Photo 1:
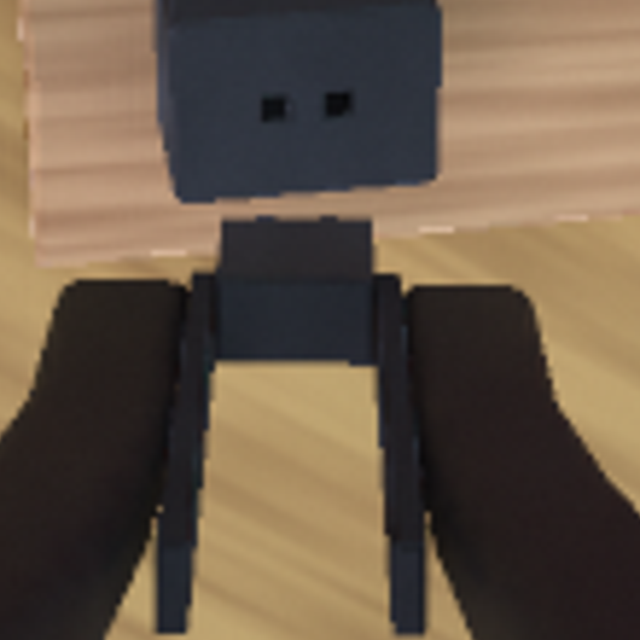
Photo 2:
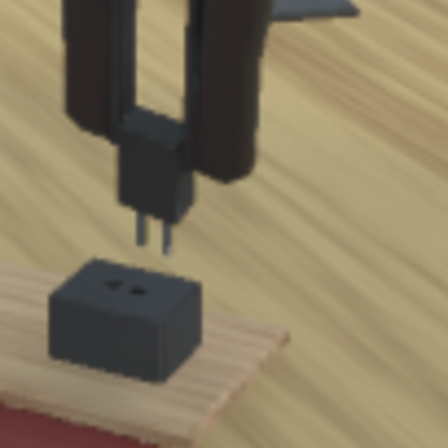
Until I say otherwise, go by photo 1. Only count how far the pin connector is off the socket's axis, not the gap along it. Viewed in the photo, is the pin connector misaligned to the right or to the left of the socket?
Left
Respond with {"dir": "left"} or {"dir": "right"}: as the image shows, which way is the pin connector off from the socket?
{"dir": "left"}
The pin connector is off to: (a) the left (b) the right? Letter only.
a
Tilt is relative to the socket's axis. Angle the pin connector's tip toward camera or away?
toward
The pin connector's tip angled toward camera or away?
away
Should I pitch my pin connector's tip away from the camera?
No.
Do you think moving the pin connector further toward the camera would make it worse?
No
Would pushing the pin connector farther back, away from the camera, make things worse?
Yes
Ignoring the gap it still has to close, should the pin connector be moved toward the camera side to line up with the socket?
Yes
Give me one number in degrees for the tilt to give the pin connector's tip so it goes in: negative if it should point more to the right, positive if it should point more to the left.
+3.7°
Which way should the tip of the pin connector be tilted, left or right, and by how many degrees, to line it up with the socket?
Left, 3.7 degrees
